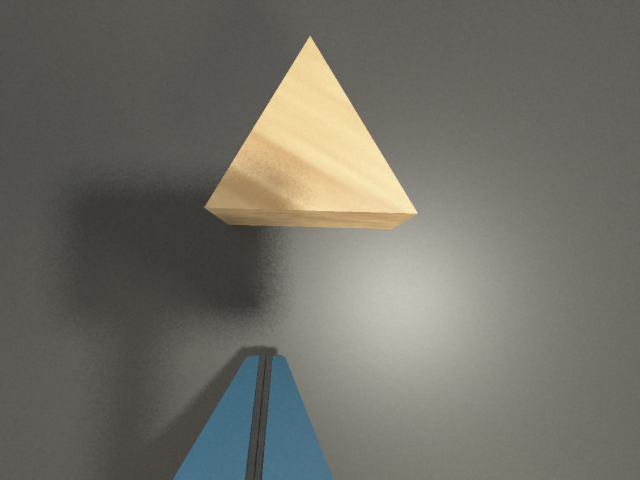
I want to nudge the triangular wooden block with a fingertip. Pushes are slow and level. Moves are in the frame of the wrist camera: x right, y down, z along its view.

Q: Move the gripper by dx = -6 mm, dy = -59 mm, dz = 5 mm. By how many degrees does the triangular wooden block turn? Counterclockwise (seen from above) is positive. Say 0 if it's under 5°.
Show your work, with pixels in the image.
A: The push goes from (266, 361) to (247, 130).
In the image, it goes mostly up.
The center of mass is at (310, 168).
The push's line passes left of the center of mass.
Pushing up, left of the center of mass, turns it clockwise.
Answer: -54
